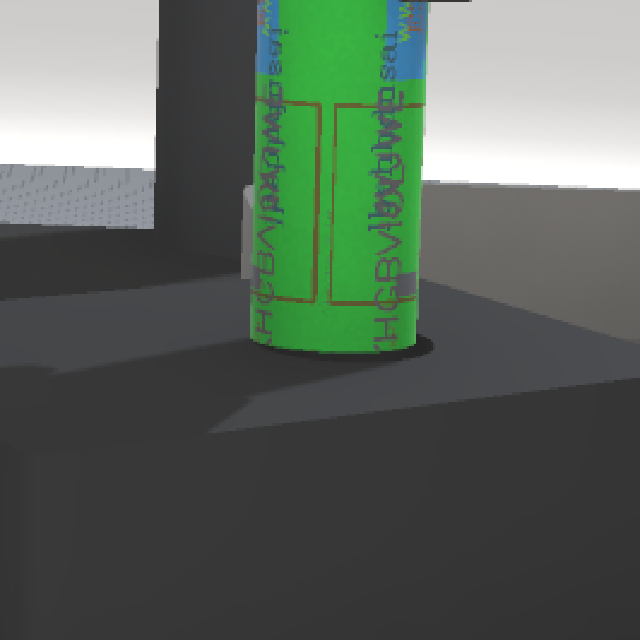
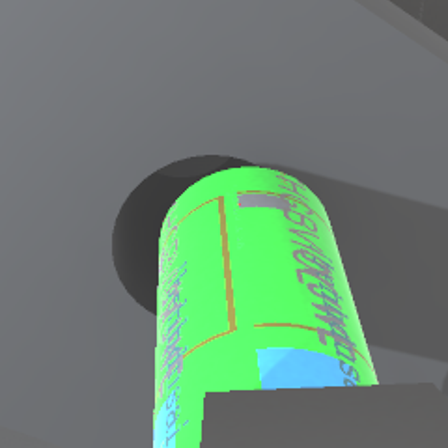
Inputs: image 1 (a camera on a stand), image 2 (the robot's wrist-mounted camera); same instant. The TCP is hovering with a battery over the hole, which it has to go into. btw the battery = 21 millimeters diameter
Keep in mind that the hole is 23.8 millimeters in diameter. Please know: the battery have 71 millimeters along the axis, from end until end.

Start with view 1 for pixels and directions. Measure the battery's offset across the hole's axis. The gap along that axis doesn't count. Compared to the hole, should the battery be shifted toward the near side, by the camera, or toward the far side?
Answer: Toward the far side, 4.3 mm.
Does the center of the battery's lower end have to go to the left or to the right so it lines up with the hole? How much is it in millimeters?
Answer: right, 1.2 mm
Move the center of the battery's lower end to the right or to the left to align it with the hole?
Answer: right
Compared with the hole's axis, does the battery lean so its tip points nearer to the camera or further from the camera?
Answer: nearer
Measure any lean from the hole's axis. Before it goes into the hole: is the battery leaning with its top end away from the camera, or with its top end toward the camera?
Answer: away
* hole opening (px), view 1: (342, 341)
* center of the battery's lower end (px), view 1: (332, 341)
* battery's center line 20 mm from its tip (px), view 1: (337, 182)
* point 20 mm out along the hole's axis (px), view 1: (350, 185)
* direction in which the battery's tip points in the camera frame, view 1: [-0.04, 0.97, 0.23]
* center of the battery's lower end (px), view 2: (245, 245)
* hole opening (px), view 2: (208, 247)
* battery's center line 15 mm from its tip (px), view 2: (254, 318)
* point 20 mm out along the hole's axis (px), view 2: (226, 342)
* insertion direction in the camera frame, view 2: [-0.09, -0.62, 0.78]
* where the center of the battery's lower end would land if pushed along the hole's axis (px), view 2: (244, 242)
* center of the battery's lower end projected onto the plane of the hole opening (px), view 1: (332, 348)
